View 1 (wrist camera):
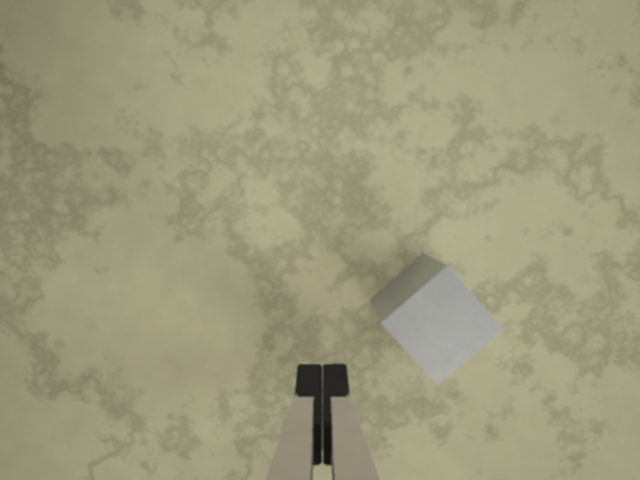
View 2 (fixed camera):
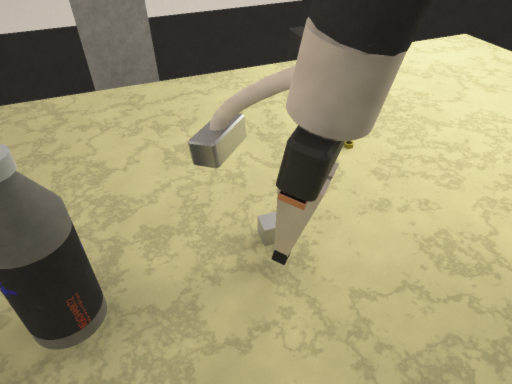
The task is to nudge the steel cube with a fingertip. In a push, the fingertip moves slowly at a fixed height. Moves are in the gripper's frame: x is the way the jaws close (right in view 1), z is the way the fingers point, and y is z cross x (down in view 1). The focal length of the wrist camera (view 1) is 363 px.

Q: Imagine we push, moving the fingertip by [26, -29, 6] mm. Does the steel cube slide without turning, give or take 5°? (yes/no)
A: no

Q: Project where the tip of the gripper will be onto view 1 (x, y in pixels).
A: [407, 289]

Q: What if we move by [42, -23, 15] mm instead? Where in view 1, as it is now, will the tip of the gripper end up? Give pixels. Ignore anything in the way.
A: [446, 294]

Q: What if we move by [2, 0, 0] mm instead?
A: [328, 382]

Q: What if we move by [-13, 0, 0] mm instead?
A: [281, 381]

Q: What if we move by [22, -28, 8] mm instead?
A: [392, 290]
